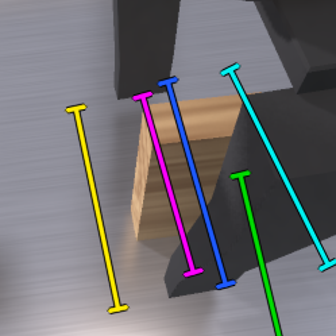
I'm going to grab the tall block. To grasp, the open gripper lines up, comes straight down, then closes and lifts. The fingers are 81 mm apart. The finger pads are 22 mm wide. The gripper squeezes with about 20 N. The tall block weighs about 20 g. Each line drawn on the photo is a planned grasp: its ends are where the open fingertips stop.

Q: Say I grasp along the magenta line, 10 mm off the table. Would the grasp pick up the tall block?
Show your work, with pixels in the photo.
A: Open fingertips: [142, 96] and [193, 272]
Way in: clear.
The fingers overlap it by 56 mm from their tips.
Width at the pads: 13 mm
Once gripped, the pads press on it head-on.
Weight: about 20 g
Center of mass: [190, 176], 2 mm horizontally from the middle of where it's gripped
The pads can hold that.
Answer: Yes.
